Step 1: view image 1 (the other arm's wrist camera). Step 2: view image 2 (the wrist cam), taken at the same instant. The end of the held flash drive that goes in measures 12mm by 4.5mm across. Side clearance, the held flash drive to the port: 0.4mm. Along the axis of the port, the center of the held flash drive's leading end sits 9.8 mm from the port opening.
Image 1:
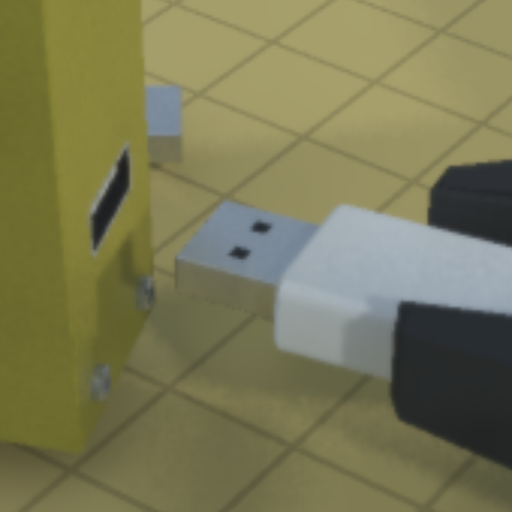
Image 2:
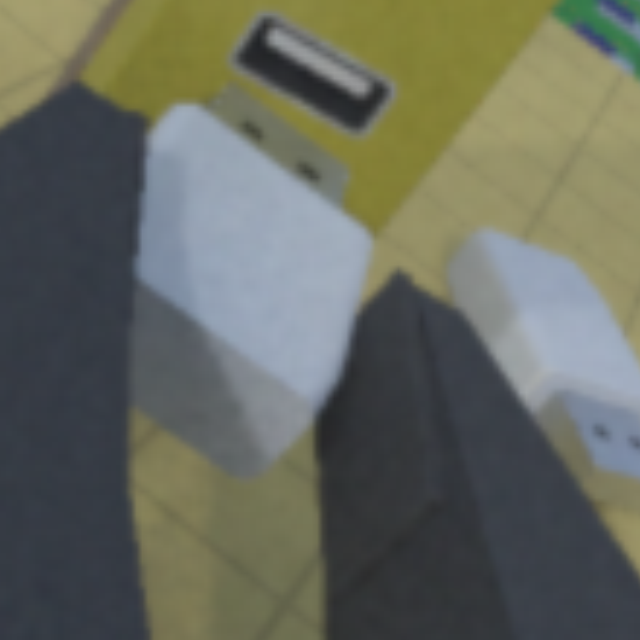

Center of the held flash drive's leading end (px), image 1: [199, 245]
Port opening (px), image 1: [110, 198]
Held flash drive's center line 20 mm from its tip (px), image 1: [380, 294]
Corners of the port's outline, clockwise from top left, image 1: [127, 143], [129, 185], [93, 254], [90, 211]
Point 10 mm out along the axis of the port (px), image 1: [205, 213]
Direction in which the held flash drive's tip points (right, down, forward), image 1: [-0.94, -0.28, 0.21]
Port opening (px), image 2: [313, 75]
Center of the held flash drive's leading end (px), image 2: [274, 144]
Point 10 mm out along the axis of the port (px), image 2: [313, 130]
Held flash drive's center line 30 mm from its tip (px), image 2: [201, 320]
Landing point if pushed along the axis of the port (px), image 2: [276, 89]
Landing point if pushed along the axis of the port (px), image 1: [106, 230]

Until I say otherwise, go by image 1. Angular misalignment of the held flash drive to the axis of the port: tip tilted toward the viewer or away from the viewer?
Away

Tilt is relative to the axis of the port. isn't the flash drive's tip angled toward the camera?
no

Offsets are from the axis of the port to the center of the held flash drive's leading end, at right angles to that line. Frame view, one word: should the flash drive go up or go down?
up

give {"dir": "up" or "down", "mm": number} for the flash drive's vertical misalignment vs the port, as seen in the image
{"dir": "down", "mm": 3.3}

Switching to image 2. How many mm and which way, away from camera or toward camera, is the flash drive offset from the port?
1.4 mm away from the camera.

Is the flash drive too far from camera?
Yes
